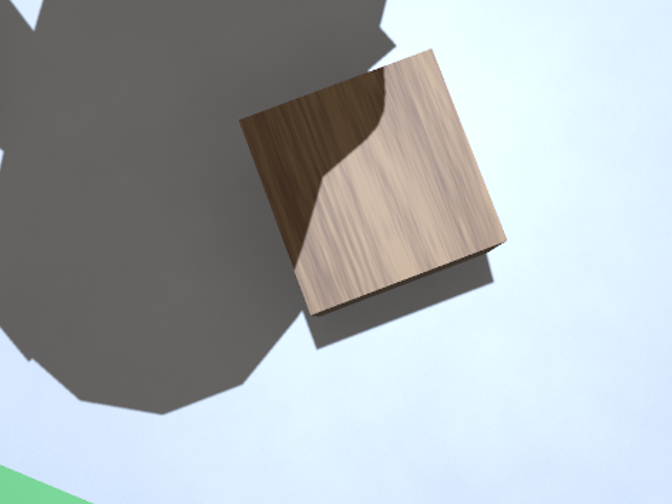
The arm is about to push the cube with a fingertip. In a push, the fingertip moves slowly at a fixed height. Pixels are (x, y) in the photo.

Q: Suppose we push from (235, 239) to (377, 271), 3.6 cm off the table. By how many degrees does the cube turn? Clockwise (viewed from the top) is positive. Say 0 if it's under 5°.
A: -37
